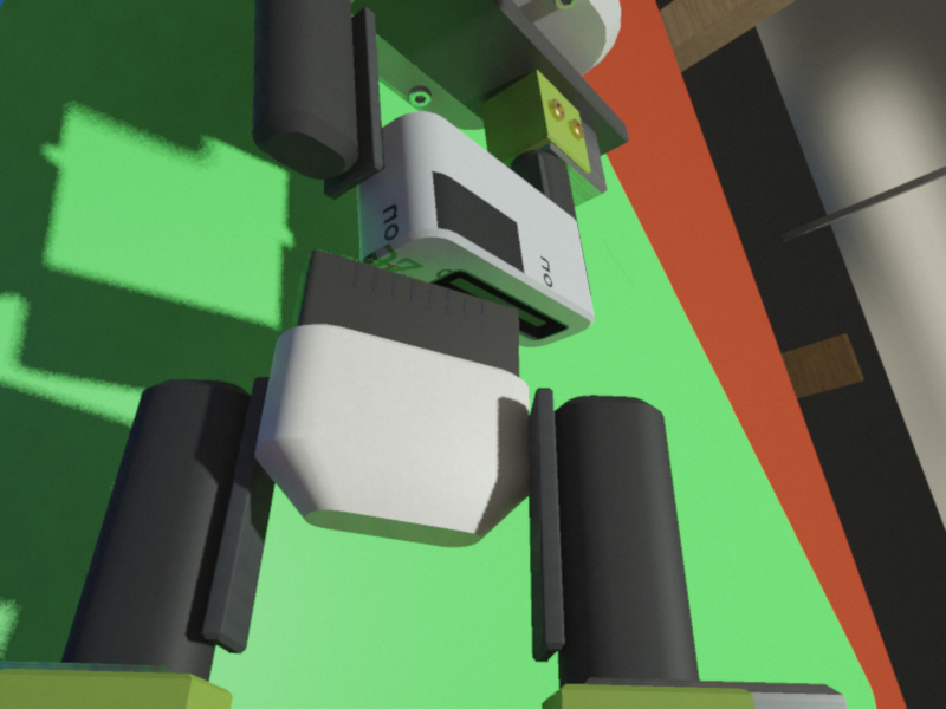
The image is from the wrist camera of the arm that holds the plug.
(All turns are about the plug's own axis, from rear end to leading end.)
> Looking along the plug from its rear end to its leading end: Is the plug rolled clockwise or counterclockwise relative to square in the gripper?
clockwise

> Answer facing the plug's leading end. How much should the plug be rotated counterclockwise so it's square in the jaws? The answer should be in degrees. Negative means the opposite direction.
-23

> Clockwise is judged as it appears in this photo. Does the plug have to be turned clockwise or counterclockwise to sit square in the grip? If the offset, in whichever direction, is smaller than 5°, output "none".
counterclockwise

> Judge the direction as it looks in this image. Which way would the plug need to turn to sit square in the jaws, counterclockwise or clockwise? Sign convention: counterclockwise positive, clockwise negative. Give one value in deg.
23
